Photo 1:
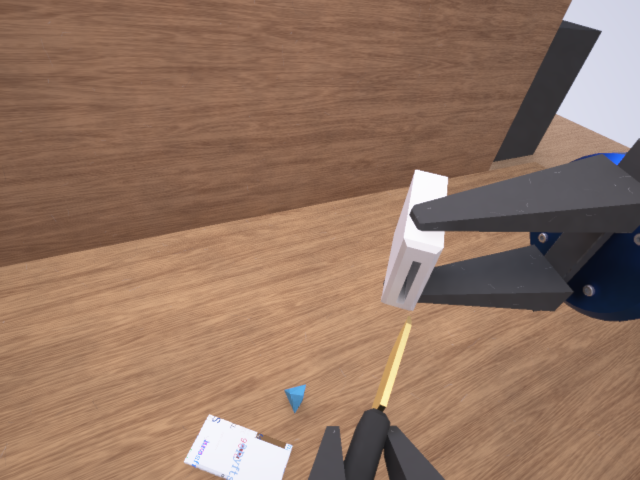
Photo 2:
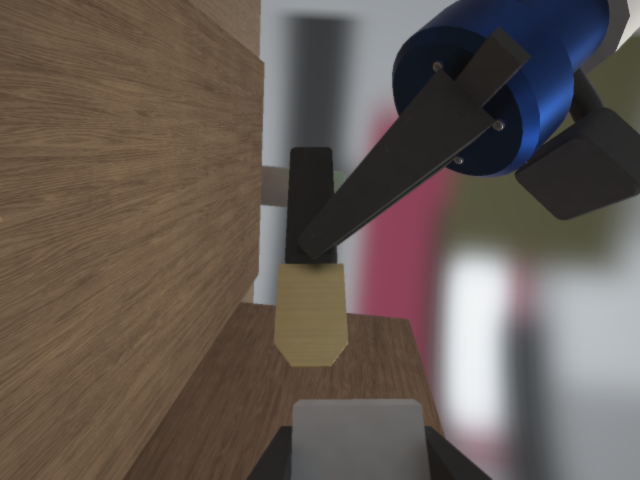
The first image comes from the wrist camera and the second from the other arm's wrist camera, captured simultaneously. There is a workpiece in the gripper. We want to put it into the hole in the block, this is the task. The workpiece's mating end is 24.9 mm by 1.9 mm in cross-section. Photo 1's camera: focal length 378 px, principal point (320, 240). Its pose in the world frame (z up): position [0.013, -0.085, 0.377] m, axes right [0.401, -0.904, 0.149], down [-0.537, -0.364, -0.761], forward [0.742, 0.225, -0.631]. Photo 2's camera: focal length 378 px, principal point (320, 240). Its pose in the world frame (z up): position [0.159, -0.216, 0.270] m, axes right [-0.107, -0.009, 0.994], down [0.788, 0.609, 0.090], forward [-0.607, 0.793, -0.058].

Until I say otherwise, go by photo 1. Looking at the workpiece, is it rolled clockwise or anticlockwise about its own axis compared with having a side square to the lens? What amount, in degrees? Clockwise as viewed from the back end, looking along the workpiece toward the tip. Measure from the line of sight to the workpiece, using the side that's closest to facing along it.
Clockwise, 5°

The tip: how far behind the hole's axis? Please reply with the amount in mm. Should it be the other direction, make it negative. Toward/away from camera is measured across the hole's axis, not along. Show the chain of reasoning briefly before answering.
Photo 1: tip at (405, 324), hole at (407, 284)
Photo 2: tip at (311, 366), hole at (349, 400)
Let g be the gap along the axis, d the offset away from photo 1's camera, and s the offset to the right in photo 1
s ≈ 1.1 mm
In photo 1 it looks 15.8 mm out along the axis: 0.76 g + 0.65 d = 15.8
In photo 2 it looks -11.9 mm across the axis (right is positive): -0.97 d + 0.26 s = -11.9
Solving: g = 10.0 mm, d = 12.6 mm
=> 12.6

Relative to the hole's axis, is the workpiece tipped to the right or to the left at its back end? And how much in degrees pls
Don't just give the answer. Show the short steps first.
Tip at (405, 324)
50 mm back along its center line: (362, 454)
If it were straight, that would be at (386, 464)
The difference has a component of 24.8 px to the left
At about 3.45 px/mm, that's 24.8 / 3.45 = 7.2 mm
Its back end leans asin(7.2 / 50) = 8° that way, so its tip points to the right
=> Left, 8°

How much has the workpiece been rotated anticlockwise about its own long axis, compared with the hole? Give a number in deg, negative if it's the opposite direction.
-1

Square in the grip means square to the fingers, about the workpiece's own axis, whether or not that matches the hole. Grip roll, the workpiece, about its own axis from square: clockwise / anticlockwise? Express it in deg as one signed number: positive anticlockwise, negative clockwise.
-8

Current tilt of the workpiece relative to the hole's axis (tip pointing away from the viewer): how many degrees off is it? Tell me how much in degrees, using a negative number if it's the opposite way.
1

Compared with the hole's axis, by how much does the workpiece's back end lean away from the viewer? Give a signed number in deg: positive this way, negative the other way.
-1
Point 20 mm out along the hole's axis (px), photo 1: (401, 327)
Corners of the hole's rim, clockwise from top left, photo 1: (413, 260), (421, 263), (403, 304), (395, 302)
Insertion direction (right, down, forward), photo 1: [0.27, -0.67, 0.69]
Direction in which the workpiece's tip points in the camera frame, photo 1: [0.40, -0.63, 0.66]
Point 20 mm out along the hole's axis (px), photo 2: (346, 337)
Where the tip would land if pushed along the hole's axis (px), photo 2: (310, 400)
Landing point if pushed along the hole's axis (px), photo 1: (407, 304)

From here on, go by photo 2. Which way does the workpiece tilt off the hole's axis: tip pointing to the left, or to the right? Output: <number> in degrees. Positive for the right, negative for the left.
0

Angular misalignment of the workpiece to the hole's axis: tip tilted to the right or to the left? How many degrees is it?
0°
